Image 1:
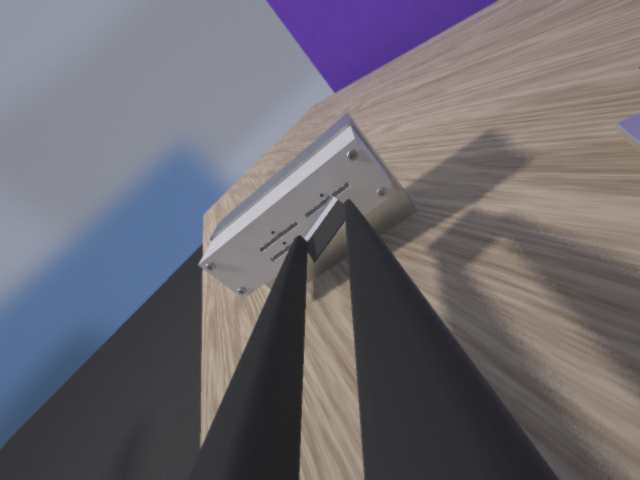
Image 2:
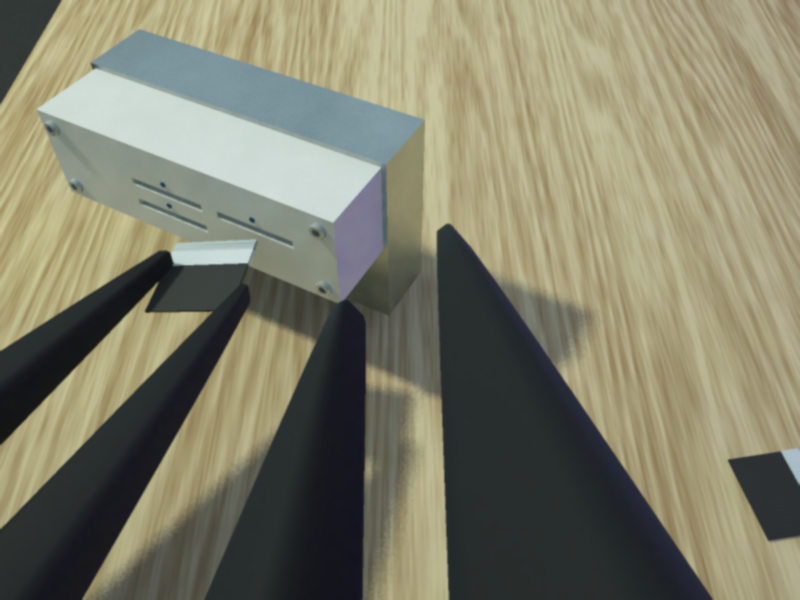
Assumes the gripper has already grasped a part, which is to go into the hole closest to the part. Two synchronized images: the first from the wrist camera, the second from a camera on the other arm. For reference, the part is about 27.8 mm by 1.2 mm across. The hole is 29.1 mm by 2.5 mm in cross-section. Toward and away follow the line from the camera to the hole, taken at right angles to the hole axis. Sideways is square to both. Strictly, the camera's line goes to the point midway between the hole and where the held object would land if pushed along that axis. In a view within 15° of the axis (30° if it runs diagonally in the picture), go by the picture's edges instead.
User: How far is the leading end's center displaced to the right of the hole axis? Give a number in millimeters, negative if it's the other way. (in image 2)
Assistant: -6
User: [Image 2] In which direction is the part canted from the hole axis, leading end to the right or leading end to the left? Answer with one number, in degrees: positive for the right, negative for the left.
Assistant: -16
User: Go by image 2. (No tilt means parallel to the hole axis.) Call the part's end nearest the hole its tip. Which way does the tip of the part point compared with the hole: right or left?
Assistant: Left
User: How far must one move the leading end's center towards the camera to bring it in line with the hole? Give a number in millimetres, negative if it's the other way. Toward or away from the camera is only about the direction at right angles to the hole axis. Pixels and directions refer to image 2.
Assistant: 5
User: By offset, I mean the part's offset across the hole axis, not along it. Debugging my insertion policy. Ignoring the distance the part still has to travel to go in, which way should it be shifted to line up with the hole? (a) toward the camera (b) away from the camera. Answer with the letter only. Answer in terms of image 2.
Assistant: a
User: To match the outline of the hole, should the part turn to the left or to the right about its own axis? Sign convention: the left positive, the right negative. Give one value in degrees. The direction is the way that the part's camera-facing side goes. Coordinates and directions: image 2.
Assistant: -12
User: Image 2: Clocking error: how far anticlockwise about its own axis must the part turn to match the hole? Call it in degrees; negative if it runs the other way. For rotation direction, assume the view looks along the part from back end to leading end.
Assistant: -12
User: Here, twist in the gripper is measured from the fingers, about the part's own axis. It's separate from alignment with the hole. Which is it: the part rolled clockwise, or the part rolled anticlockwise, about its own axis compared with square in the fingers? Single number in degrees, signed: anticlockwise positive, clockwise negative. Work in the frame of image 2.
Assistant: 11
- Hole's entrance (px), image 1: (326, 200)
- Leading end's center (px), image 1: (316, 217)
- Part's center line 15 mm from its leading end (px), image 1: (324, 226)
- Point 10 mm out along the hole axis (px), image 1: (327, 209)
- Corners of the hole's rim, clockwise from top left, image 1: (304, 214), (347, 182), (350, 186), (307, 217)
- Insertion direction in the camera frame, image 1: [0.00, -0.52, 0.85]
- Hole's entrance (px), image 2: (254, 229)
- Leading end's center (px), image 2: (216, 242)
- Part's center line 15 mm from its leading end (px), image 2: (201, 277)
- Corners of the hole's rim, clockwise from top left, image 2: (217, 212), (291, 242), (292, 247), (218, 217)
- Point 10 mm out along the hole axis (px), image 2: (235, 249)
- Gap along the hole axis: 10 mm
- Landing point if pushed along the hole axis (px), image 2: (236, 222)
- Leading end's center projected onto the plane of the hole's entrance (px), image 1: (316, 208)
